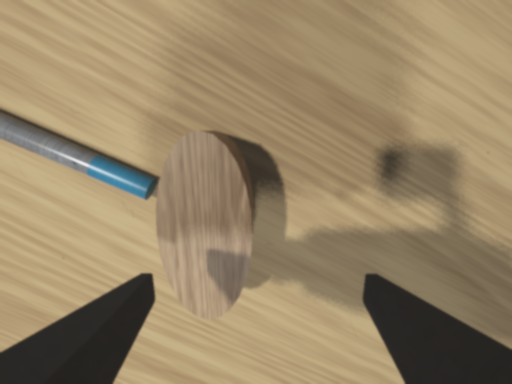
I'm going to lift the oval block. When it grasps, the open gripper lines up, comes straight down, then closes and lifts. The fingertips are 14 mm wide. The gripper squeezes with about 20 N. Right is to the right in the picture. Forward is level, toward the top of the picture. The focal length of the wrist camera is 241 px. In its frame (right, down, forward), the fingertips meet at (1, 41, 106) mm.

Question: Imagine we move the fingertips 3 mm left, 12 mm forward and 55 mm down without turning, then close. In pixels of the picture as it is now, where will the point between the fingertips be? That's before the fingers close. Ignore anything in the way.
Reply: (253, 216)

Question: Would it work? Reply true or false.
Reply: false

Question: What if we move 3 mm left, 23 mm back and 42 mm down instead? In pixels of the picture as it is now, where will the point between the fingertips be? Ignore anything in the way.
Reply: (253, 276)

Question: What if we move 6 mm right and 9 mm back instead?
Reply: (271, 304)

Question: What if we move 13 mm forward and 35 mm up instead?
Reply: (258, 323)
